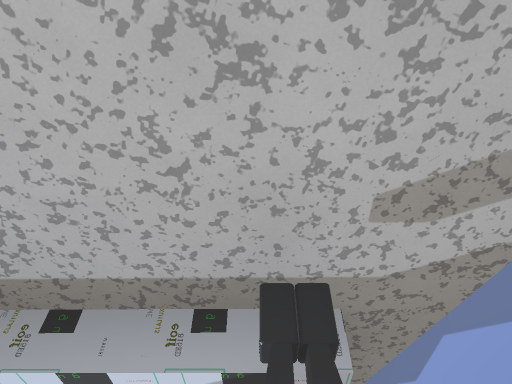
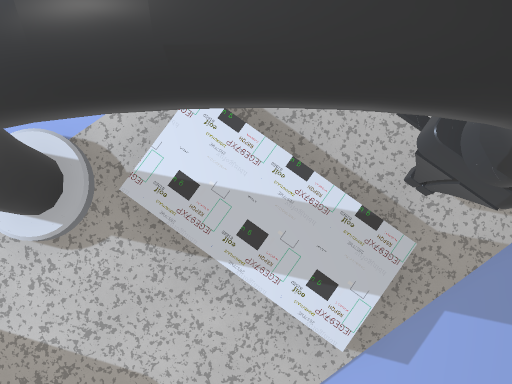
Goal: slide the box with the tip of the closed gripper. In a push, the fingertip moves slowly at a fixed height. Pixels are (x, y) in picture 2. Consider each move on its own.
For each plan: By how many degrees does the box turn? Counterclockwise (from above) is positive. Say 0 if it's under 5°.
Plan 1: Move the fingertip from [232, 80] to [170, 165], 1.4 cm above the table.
26
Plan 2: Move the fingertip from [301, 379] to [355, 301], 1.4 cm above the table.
16
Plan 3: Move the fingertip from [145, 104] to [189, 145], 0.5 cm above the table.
0
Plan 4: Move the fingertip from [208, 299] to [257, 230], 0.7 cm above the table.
0
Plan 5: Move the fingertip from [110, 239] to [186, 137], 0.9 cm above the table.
-27
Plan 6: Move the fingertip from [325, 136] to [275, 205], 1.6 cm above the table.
0
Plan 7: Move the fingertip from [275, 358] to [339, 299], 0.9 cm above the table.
15
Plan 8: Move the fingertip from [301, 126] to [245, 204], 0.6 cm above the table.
15
